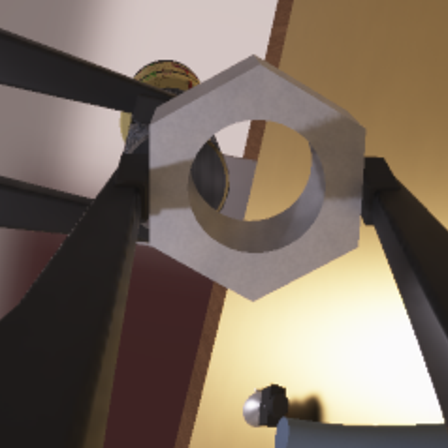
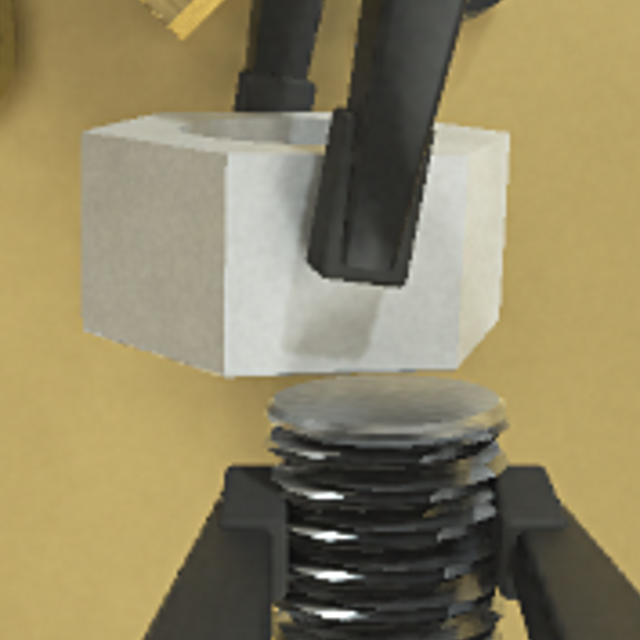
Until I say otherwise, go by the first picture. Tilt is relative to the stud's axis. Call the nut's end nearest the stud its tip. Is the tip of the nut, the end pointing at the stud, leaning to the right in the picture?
Yes
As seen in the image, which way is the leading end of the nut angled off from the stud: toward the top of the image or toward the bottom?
top
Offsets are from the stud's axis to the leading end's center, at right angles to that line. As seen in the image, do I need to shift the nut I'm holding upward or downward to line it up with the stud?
downward
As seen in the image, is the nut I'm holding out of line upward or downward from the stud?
upward
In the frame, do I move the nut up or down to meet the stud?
down
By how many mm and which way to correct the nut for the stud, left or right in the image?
16 mm left
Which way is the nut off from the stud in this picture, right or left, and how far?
Right, 16 mm
